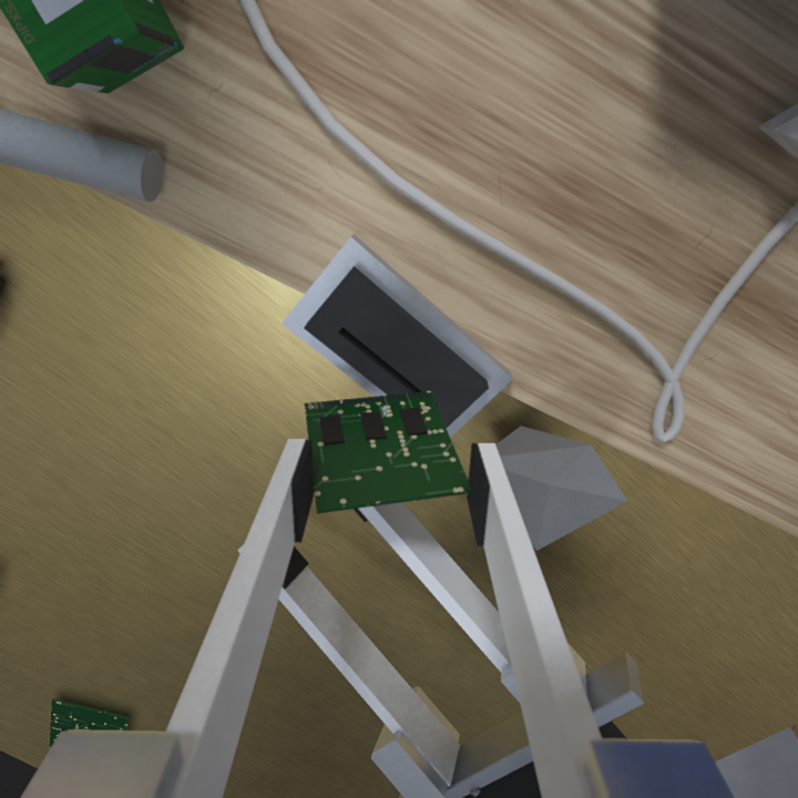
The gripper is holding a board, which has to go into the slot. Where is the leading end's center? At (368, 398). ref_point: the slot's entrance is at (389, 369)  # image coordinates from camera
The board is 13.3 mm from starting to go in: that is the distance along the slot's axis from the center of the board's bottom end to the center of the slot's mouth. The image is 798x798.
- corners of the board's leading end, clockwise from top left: (305, 402), (429, 390), (429, 394), (305, 406)
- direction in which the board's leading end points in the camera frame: [-0.21, -0.61, 0.77]
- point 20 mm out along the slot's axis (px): (385, 391)
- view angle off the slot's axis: 23°
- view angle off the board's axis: 39°
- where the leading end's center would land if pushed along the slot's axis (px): (372, 383)
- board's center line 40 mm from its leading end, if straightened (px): (355, 456)

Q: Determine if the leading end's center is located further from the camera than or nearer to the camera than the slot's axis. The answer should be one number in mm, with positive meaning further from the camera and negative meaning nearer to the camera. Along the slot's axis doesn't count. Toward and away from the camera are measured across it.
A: 7.1

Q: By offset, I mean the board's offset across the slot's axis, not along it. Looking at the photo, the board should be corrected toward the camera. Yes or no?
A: Yes

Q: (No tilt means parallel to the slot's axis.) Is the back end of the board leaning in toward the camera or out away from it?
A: away

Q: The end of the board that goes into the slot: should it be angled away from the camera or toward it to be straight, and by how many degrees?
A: Away from the camera, 10°

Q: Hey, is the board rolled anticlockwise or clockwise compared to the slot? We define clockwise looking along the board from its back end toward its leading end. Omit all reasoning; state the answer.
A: anticlockwise

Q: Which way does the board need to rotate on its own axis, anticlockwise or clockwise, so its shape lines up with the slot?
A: clockwise

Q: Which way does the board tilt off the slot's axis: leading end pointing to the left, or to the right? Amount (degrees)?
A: left, 17°

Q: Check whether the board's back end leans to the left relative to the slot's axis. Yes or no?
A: no
